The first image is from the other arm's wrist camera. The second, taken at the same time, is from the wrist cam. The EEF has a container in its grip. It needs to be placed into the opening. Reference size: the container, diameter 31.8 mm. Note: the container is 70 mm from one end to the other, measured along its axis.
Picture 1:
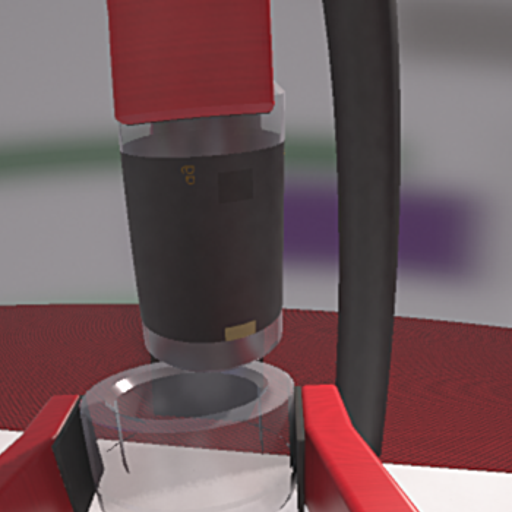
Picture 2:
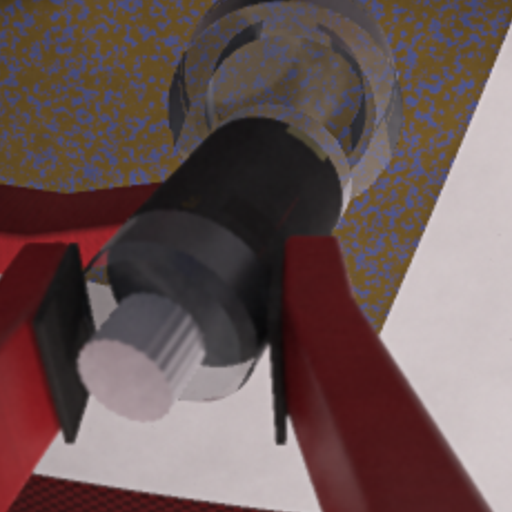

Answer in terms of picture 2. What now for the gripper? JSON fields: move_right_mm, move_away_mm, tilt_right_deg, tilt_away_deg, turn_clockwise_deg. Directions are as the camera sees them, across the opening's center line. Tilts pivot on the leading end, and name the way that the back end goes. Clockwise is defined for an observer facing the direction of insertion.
{"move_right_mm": -0.3, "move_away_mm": -7.6, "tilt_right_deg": 17, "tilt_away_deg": -3, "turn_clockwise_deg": 0}
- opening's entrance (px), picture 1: (185, 387)
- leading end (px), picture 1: (213, 338)
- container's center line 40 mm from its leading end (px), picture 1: (203, 169)
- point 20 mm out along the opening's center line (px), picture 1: (178, 306)
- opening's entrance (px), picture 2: (284, 115)
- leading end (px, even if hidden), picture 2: (281, 170)
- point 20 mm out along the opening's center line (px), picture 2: (281, 154)
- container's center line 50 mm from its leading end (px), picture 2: (180, 305)
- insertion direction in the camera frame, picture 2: [0.01, -0.59, 0.81]
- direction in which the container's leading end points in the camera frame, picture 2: [0.31, -0.58, 0.76]
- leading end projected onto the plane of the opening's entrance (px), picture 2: (283, 146)
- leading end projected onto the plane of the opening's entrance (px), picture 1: (217, 386)
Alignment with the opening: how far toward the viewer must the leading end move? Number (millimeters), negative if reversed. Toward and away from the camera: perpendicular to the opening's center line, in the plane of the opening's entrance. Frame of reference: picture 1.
-1.2
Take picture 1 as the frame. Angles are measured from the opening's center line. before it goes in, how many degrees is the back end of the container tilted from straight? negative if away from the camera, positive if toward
+17°
